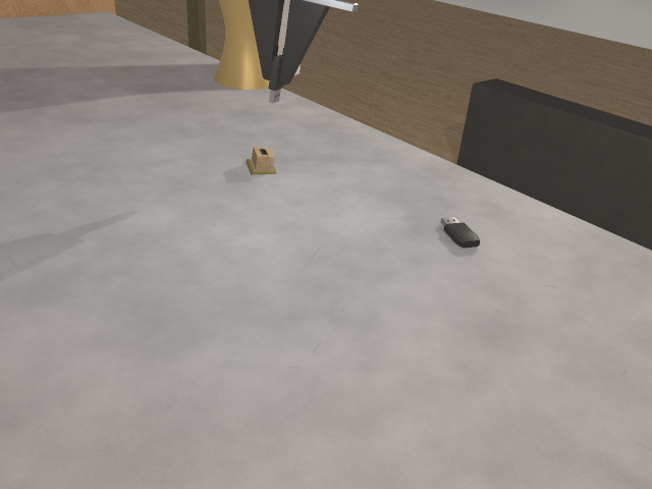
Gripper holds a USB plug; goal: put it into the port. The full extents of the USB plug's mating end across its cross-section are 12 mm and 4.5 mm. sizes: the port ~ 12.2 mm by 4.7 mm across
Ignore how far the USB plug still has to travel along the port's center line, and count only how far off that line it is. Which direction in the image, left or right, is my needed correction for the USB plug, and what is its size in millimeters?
Left, 2.8 mm
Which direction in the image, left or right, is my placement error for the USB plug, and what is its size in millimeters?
Right, 2.8 mm
